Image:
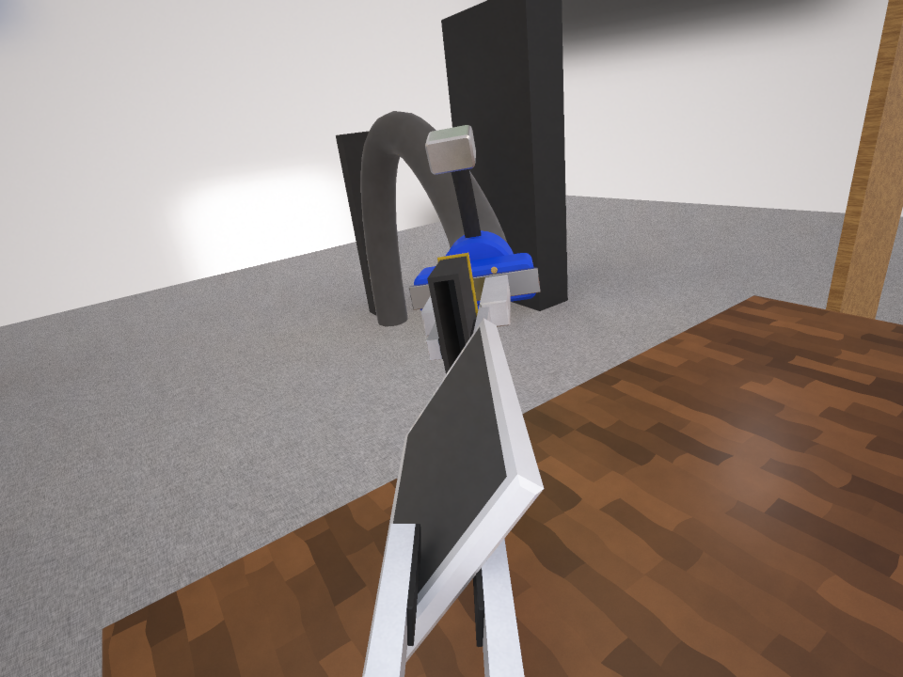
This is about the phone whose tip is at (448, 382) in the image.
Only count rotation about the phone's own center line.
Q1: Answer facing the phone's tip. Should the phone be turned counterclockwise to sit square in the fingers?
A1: No
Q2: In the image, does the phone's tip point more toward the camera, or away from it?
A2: Away
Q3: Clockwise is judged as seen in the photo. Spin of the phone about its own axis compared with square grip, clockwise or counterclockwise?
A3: Clockwise
